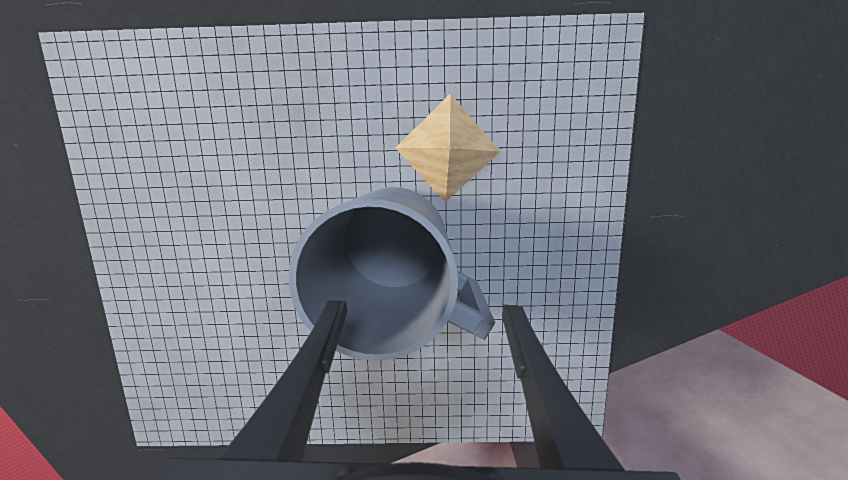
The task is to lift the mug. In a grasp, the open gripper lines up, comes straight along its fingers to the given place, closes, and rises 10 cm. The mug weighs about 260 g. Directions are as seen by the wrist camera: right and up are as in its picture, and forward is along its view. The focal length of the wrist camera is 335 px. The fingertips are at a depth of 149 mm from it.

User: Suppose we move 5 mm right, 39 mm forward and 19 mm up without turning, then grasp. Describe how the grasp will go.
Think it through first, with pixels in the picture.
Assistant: Open fingertips: (372, 258) and (495, 261)
Their height above the table: 78 mm
Way in: clear.
The fingers overlap it by 28 mm from their tips.
Width at the pads: 3 mm
Once gripped, the pads press on it head-on.
Weight: about 260 g
Center of mass: (395, 258)
The pads can hold that.
Answer: It's held firmly, and lifts cleanly.

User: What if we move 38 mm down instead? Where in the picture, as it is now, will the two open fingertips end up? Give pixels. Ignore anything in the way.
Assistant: (346, 389) and (502, 394)

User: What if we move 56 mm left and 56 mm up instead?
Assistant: (219, 180) and (375, 183)

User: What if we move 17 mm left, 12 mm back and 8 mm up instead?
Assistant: (297, 292) and (466, 296)

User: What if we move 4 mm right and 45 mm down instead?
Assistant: (355, 405) and (511, 410)

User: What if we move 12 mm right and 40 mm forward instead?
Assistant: (384, 291) and (507, 294)

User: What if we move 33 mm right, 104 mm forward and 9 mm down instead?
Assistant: (422, 290) and (513, 292)

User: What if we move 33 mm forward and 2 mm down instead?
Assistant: (360, 297) and (488, 300)

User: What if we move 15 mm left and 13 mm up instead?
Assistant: (313, 276) and (468, 280)
